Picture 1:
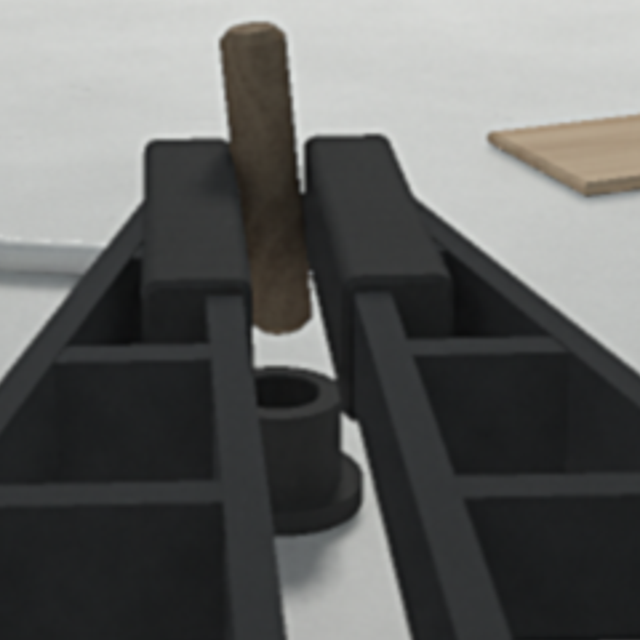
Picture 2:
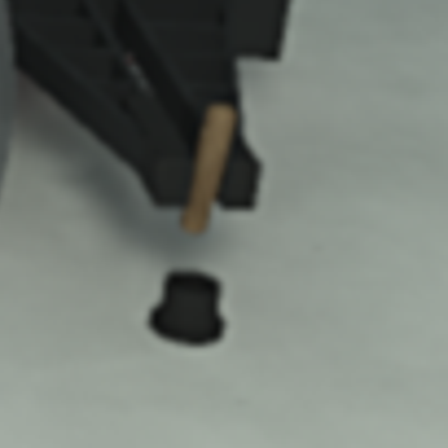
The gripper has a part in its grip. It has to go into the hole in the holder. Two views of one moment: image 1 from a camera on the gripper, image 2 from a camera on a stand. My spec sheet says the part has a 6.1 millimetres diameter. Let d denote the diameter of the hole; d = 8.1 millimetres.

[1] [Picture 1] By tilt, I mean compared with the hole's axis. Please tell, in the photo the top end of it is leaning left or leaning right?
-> left
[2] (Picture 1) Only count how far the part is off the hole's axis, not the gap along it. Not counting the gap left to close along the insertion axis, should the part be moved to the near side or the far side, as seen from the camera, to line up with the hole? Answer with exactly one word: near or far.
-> far
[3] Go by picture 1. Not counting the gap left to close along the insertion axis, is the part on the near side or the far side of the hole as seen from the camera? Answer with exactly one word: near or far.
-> near
